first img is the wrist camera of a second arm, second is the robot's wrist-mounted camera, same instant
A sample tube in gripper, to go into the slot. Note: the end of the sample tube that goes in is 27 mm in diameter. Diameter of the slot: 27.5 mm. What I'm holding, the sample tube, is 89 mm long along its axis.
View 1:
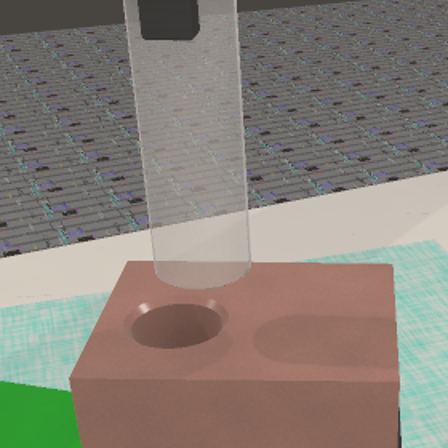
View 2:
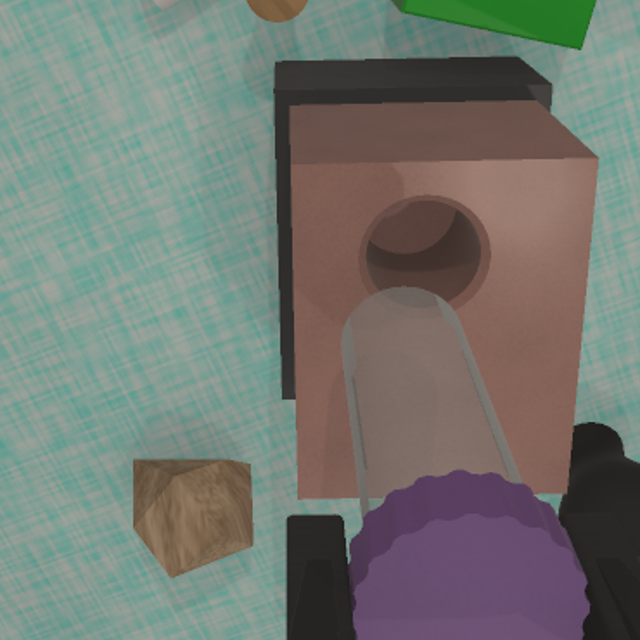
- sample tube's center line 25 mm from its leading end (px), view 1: [196, 186]
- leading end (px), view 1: [203, 268]
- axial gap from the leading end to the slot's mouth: 22 mm
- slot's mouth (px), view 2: [424, 258]
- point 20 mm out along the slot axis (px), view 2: [436, 291]
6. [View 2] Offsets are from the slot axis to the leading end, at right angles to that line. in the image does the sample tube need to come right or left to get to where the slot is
right
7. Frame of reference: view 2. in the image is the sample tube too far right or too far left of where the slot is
too far left
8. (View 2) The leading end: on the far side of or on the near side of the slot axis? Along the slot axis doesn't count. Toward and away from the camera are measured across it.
far side
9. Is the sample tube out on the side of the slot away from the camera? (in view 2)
Yes
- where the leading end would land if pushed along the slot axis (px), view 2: [391, 302]
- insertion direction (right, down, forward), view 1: [-0.02, 0.86, 0.50]
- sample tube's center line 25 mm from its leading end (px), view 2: [415, 395]
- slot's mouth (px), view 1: [176, 320]
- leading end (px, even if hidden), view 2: [401, 341]
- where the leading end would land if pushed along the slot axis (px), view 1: [209, 334]
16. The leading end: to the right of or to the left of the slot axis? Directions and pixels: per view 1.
right
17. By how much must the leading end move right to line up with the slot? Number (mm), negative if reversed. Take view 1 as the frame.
-9
